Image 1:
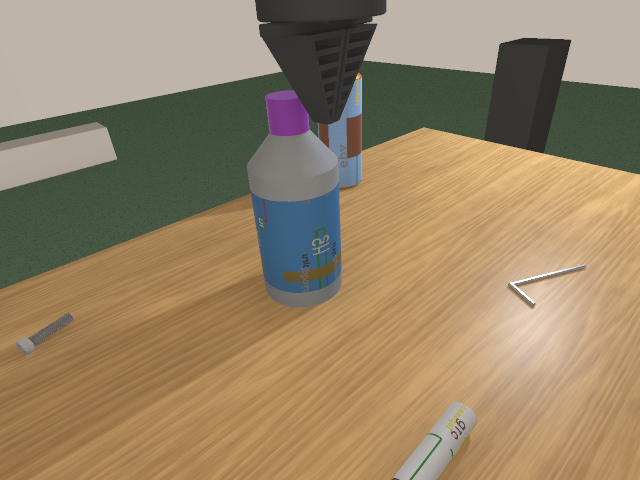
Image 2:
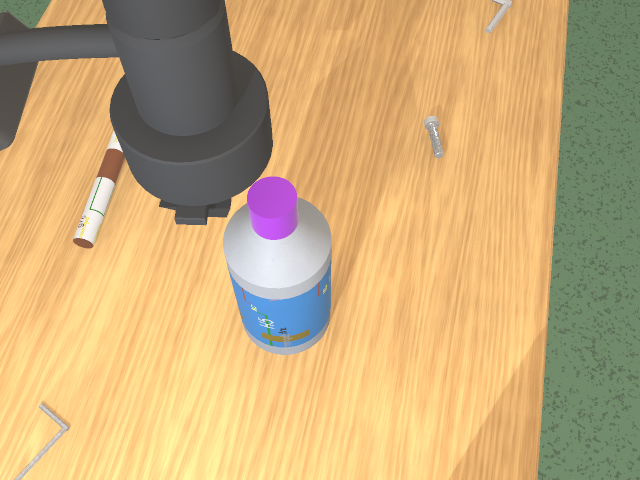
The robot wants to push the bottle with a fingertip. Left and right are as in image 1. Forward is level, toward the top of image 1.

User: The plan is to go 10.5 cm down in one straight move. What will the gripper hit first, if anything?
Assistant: The bottle
